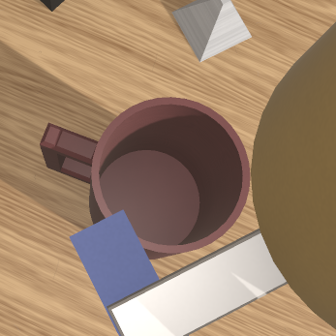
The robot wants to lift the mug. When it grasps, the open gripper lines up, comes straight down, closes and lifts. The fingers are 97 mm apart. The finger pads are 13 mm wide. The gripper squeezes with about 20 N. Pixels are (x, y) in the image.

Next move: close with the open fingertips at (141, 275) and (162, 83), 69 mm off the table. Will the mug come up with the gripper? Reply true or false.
true
